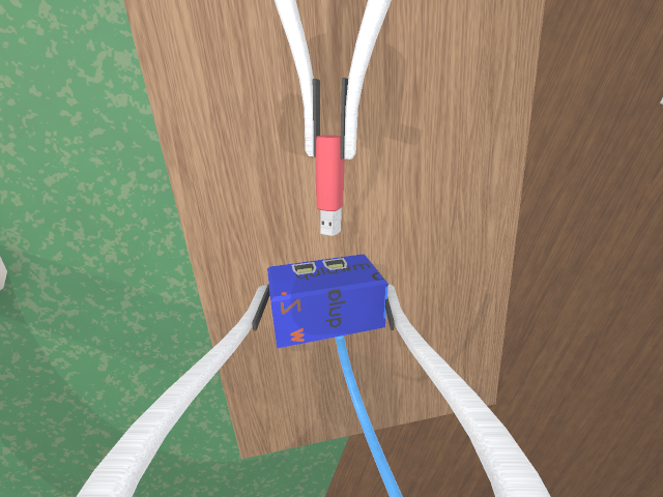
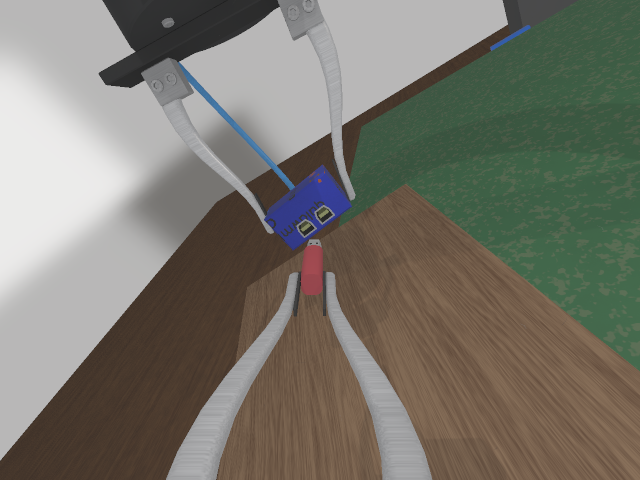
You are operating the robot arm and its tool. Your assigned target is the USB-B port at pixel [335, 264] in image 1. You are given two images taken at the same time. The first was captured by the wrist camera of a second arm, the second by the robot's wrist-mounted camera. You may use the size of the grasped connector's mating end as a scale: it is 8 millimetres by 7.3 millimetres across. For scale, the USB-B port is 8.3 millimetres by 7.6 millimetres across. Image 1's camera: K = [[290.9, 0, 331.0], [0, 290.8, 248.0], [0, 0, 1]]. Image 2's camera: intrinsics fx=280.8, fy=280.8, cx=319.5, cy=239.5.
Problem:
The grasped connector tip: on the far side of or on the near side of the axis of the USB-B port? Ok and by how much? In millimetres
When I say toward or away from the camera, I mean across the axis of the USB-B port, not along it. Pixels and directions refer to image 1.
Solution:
7.2 mm to the far side

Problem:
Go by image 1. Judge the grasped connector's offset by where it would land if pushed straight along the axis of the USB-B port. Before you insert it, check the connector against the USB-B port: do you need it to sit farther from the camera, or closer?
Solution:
Closer

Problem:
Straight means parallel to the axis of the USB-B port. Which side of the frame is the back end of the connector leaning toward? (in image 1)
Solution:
Right

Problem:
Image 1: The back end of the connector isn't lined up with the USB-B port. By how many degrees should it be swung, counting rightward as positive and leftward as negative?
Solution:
-2°

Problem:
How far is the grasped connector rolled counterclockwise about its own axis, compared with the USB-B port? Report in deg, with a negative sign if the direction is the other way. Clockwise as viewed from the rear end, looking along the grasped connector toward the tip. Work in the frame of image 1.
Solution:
-37

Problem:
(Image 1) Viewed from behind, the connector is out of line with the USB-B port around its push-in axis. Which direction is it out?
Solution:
Clockwise

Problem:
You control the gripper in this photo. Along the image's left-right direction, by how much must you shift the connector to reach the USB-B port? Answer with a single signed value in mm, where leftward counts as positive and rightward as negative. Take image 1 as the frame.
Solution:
-2.3 mm

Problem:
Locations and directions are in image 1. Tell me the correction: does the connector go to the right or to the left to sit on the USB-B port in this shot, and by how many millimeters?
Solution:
To the right, 2.3 millimeters
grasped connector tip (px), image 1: (329, 232)
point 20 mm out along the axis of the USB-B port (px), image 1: (334, 222)
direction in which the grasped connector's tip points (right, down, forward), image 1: [-0.01, 0.90, 0.43]
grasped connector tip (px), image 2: (314, 244)
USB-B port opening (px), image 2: (305, 227)
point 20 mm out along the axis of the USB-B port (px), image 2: (305, 241)
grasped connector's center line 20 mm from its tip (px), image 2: (313, 261)
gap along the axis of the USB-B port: 12.4 mm
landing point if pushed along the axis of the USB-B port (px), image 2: (314, 236)
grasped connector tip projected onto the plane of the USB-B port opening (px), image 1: (330, 257)

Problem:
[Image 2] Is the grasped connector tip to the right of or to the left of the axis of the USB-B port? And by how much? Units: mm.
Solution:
5.3 mm right

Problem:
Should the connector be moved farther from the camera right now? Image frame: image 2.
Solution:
No

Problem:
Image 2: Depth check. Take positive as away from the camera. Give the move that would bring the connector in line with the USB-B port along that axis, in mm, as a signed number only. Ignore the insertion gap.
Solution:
-5.4
